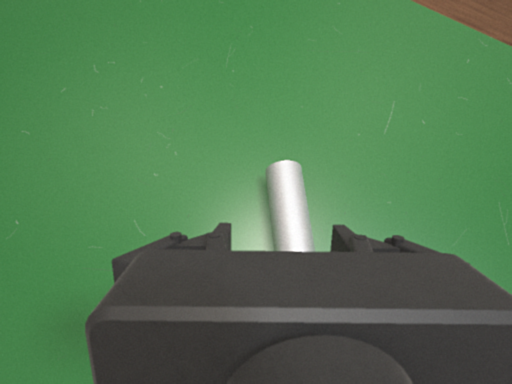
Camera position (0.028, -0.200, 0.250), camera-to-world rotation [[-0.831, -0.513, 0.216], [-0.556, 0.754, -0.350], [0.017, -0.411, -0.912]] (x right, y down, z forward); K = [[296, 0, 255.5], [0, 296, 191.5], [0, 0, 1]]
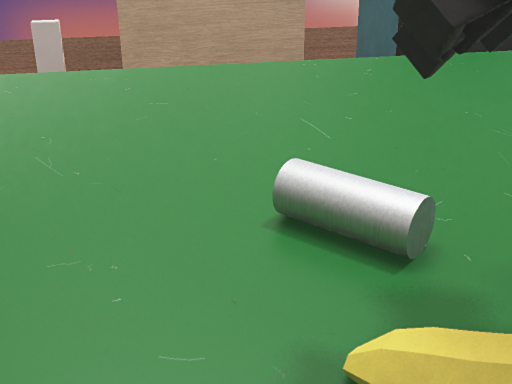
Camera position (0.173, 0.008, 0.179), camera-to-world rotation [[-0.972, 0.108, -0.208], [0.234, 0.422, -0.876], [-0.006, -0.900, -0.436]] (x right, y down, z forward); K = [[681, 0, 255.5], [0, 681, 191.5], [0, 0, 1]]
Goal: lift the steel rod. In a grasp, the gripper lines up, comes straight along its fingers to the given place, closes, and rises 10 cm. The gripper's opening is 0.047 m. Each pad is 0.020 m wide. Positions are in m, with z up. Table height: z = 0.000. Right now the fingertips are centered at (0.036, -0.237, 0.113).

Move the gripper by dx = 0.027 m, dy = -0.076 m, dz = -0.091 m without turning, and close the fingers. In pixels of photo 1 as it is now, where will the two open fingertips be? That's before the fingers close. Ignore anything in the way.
(264, 180) and (318, 181)

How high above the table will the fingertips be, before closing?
0.022 m

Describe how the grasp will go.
It's held firmly, and lifts cleanly.

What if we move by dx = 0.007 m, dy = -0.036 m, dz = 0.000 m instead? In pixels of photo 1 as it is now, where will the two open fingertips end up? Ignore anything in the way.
(260, 178) and (351, 180)

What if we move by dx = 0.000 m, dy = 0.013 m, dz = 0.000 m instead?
(214, 265) and (317, 266)

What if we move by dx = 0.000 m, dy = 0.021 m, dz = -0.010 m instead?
(206, 284) and (304, 285)

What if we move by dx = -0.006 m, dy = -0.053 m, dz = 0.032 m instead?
(310, 131) and (418, 133)
